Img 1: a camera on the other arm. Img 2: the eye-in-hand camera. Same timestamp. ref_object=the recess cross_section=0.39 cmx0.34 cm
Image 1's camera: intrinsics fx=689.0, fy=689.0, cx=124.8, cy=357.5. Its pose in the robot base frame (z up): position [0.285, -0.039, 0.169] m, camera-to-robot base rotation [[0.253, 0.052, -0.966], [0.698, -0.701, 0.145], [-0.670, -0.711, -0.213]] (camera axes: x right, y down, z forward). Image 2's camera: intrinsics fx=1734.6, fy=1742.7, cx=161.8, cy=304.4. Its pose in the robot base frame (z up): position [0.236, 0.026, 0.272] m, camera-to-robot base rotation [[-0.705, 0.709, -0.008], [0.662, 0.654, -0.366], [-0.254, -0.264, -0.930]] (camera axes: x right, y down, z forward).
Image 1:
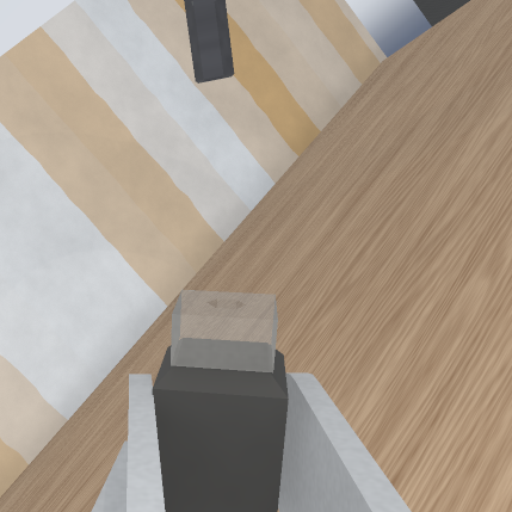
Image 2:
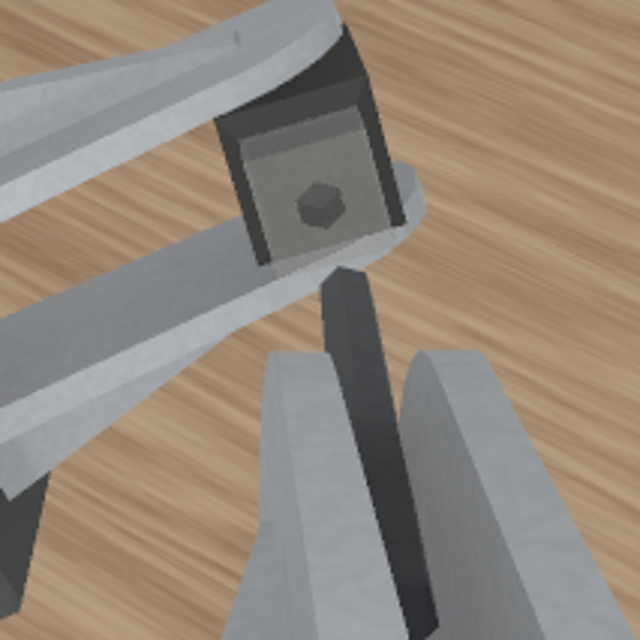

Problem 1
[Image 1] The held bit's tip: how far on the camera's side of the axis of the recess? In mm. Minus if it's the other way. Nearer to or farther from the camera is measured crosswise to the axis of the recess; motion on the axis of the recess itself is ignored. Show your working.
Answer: Image 1: leading end at (215, 80), recess at (226, 303)
Image 2: leading end at (346, 291), recess at (320, 205)
Let g be the gap along the axis, d the offset away from image 1's camera, and s the offset to the right in image 1
s ≈ -2.2 mm
In image 1 it looks 19.8 mm out along the axis: 0.96 g + 0.27 d = 19.8
In image 2 it looks 0.1 mm across the axis (right is positive): 1.0 d + 0.05 s = 0.1
Solving: g = 20.6 mm, d = 0.2 mm
Final answer: -0.2
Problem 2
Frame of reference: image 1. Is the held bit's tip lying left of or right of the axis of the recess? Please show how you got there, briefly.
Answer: Leading end at (215, 80), recess at (226, 303)
Gap along the axis ≈ 20.5 mm
Pushed straight in, it lands at (204, 302)
Its miss has a component of 22.1 px left
Scale that way ≈ 10.16 px/mm
Offset = 22.1 / 10.16 = 2.2 mm
Final answer: Left
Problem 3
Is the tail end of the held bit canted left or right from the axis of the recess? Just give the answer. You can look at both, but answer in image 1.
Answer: Left
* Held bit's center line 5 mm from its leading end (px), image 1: (207, 19)
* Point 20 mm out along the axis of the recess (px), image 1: (239, 86)
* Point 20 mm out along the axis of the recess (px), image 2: (352, 318)
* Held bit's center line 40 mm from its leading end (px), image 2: (380, 529)
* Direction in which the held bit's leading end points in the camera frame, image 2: [0.07, -0.25, 0.97]
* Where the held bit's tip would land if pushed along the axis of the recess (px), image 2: (314, 178)
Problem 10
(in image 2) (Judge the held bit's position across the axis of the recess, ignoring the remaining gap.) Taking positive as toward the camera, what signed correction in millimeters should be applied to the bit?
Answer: -2.2 mm
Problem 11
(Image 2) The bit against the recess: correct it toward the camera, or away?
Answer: away
